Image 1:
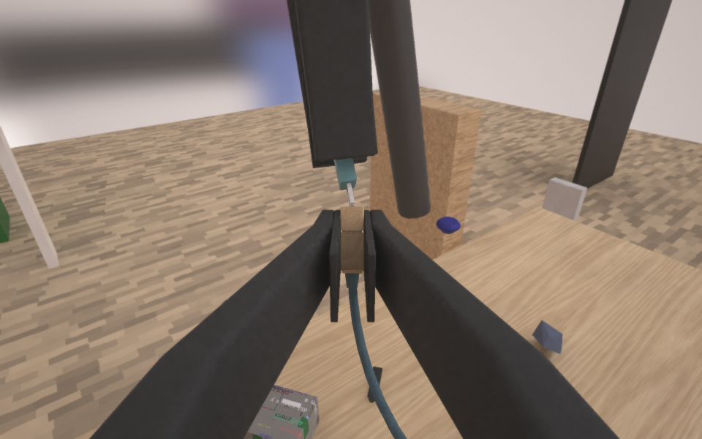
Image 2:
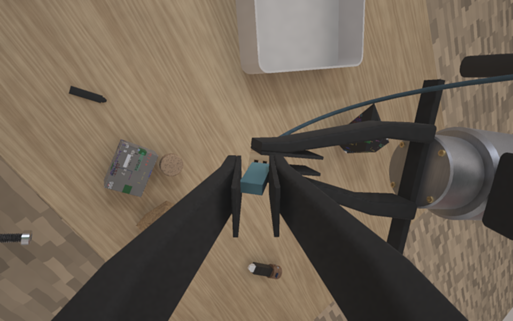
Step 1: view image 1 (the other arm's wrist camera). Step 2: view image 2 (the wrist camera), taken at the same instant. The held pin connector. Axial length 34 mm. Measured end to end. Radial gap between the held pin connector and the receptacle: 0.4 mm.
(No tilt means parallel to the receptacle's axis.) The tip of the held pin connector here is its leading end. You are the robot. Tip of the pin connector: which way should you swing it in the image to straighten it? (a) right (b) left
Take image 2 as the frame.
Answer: b
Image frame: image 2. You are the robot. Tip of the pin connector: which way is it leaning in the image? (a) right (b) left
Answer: a
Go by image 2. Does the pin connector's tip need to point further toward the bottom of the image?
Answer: Yes
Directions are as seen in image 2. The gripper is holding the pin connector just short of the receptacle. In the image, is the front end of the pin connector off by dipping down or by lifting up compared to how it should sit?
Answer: up
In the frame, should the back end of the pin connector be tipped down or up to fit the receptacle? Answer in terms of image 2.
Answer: up
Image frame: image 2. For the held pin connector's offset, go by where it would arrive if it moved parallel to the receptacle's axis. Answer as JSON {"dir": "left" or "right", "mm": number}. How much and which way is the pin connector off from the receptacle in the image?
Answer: {"dir": "right", "mm": 2}
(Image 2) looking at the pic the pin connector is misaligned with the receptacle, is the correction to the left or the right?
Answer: to the left
